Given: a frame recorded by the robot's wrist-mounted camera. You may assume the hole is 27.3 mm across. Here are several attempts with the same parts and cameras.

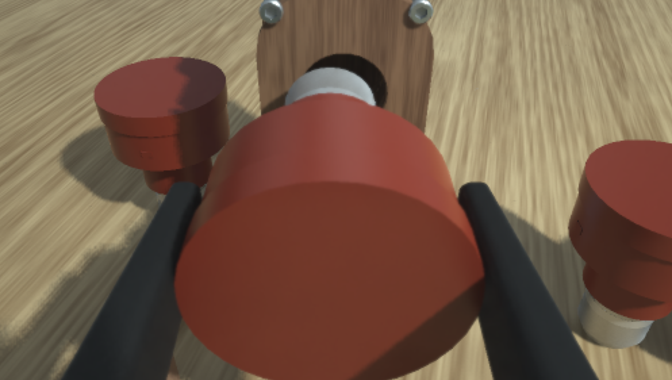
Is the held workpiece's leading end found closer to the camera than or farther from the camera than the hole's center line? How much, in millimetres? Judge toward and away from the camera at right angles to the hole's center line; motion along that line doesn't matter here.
1.6 mm closer

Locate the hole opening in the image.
(342, 94)

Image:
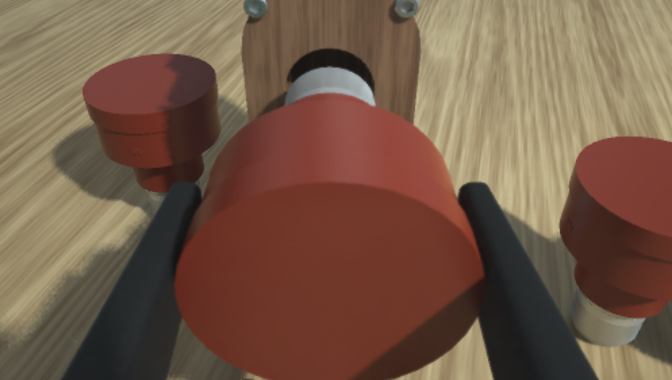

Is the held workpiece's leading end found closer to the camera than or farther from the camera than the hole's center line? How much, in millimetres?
0.2 mm farther

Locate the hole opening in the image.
(329, 90)

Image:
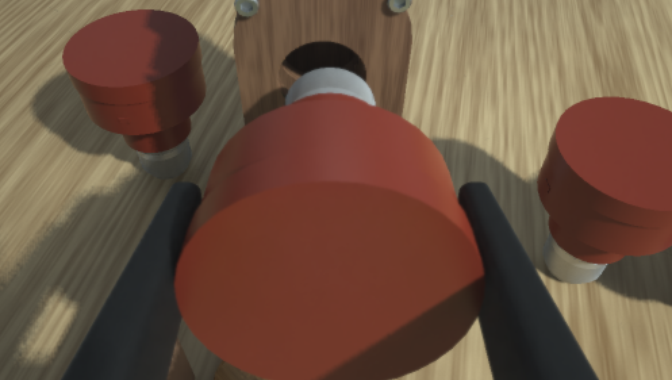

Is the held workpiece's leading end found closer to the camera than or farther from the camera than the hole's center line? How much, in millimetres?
0.7 mm farther

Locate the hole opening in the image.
(321, 78)

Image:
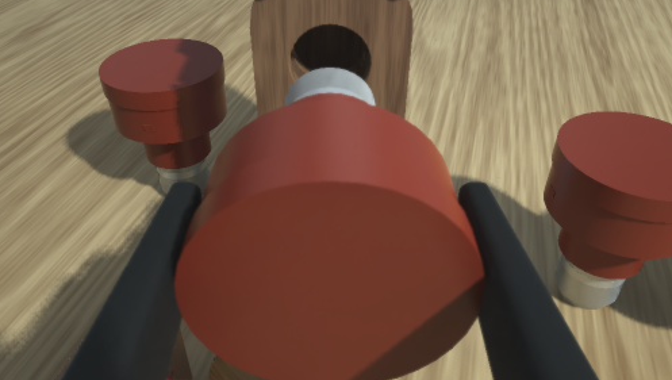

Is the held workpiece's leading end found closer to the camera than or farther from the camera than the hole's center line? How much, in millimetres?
0.0 mm

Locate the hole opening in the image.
(329, 63)
